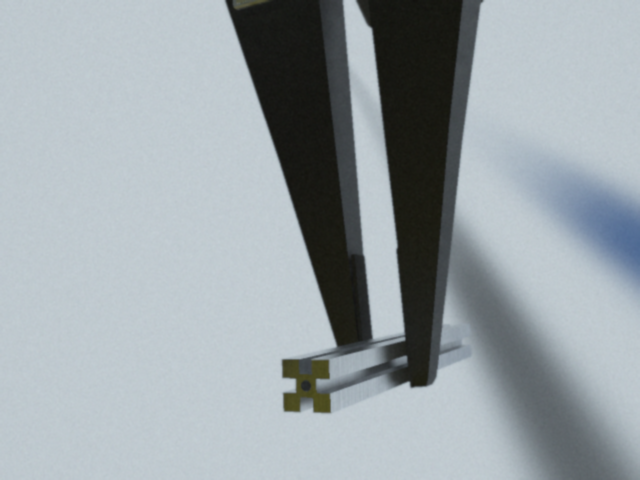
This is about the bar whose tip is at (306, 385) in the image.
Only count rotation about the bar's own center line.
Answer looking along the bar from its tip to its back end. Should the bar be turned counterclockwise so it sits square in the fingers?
yes
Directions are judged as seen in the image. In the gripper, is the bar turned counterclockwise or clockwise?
clockwise
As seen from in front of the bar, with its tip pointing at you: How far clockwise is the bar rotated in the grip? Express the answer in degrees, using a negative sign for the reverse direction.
4
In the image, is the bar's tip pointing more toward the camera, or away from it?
toward
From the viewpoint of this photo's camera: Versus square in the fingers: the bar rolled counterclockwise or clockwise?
clockwise
